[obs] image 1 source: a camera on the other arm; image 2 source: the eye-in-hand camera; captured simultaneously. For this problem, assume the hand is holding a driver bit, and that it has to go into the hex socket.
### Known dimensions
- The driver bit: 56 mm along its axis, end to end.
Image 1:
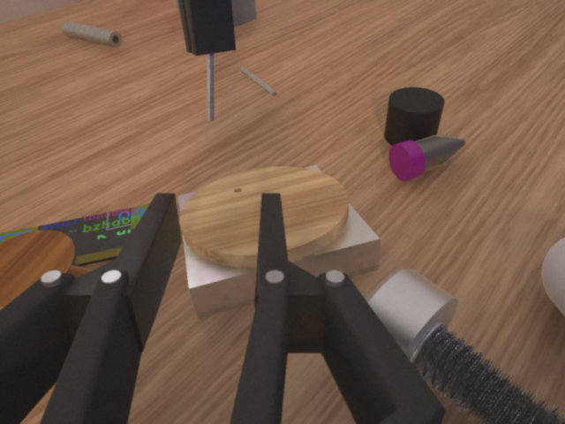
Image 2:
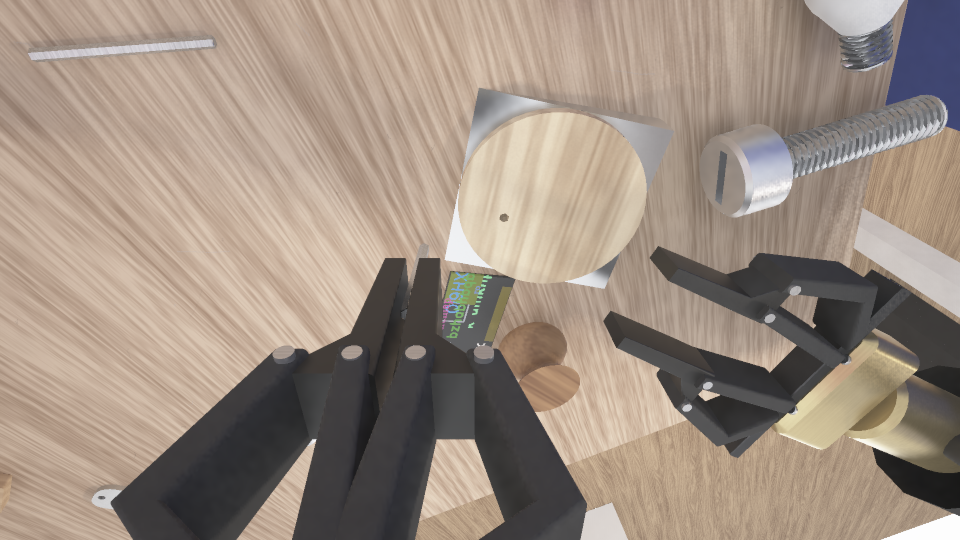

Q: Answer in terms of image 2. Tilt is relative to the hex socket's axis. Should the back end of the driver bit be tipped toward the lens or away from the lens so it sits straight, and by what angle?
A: Away from the lens, 11°

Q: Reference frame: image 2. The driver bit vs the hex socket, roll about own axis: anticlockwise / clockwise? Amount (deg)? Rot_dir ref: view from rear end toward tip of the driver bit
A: Unclear from this view: somewhere between 0° and 28° anticlockwise. I'd look again from closer, or from another side.
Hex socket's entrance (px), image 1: (238, 190)
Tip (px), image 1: (210, 120)
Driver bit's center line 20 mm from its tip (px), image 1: (210, 83)
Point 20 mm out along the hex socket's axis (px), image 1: (231, 155)
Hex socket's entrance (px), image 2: (504, 217)
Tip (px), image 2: (424, 247)
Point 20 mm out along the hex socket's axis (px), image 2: (505, 240)
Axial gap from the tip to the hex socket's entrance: 29.9 mm
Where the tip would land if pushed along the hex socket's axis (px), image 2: (431, 213)
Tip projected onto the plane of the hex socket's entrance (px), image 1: (220, 168)

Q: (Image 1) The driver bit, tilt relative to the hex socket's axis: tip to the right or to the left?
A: Left

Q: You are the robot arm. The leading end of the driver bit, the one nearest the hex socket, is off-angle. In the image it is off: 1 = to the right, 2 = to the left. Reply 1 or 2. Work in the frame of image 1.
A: 2

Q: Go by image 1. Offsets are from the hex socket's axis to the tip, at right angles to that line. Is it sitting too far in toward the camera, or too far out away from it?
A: Too far out away from it

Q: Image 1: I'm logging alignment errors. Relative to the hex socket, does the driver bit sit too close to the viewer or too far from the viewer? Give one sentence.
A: It sits too far from the viewer.
